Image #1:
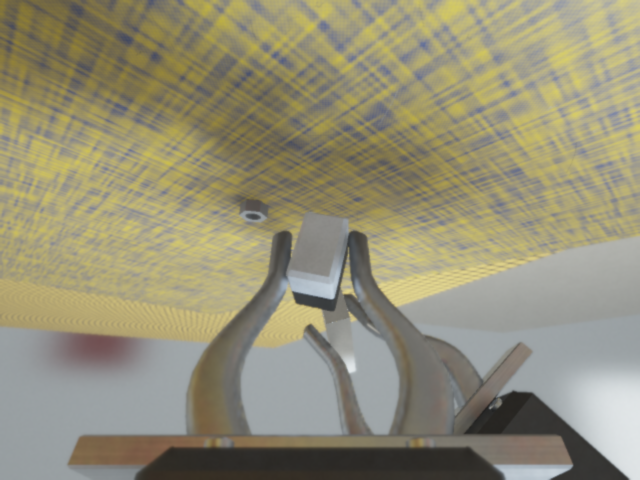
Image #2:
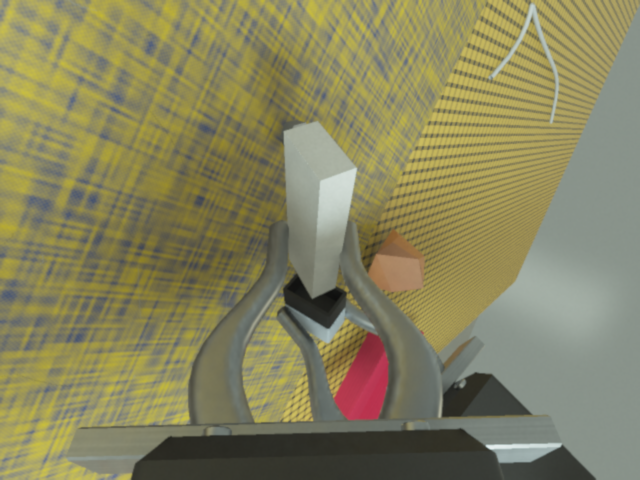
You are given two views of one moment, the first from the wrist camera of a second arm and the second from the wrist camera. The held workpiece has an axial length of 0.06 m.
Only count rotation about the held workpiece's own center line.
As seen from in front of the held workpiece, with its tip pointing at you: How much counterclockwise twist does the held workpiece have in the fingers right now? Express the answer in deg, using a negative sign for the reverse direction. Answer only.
-27
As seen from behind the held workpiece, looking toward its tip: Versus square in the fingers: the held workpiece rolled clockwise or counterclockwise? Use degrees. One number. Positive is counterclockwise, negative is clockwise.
27
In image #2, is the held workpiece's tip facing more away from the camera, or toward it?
away
